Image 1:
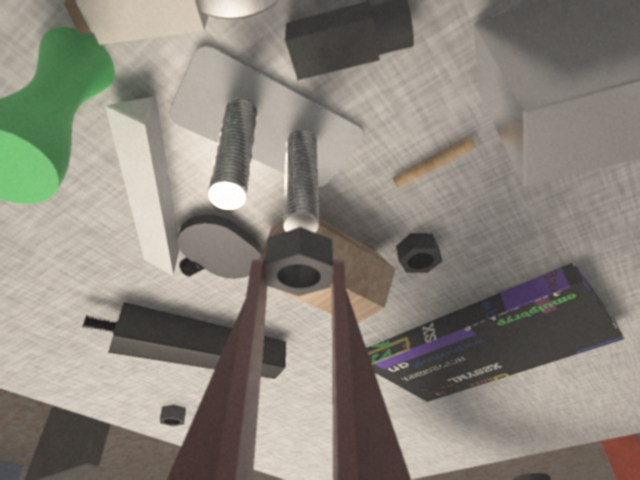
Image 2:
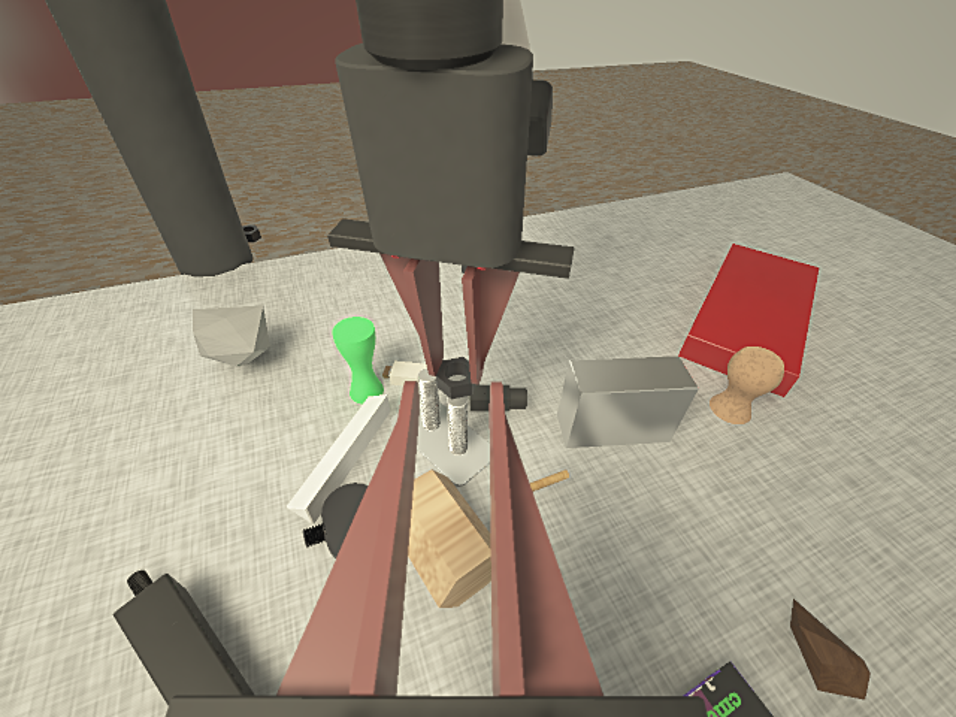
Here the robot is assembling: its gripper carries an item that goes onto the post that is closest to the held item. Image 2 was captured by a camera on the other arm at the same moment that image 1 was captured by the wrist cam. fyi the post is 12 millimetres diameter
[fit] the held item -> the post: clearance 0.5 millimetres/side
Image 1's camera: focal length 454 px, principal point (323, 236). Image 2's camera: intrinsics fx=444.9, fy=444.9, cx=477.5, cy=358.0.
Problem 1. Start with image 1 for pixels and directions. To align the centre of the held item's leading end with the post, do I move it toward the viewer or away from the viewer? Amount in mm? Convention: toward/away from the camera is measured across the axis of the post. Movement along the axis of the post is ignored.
Away, 1 mm
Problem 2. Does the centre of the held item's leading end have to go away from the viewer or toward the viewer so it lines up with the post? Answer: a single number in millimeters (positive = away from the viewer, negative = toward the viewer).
1
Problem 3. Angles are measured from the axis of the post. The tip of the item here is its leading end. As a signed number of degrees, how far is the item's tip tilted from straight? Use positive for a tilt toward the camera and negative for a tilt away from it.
+4°
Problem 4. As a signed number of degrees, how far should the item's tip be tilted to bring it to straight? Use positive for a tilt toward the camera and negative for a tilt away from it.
-4°
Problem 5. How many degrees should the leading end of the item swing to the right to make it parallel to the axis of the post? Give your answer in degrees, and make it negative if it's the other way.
-1
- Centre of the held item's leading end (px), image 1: (300, 248)
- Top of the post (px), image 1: (301, 226)
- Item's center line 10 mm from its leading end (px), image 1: (299, 276)
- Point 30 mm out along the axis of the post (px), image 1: (300, 304)
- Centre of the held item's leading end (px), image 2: (457, 384)
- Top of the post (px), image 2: (457, 399)
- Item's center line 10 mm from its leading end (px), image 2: (456, 371)
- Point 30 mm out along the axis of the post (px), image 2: (457, 359)
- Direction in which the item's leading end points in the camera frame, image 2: [0.02, 0.69, 0.73]
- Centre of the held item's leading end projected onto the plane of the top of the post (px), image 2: (457, 397)
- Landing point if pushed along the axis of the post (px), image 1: (300, 223)
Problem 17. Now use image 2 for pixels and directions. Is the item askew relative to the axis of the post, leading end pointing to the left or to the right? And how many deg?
Right, 2°
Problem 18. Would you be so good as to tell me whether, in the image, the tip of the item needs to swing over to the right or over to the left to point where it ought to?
It needs to swing 2° over to the left.
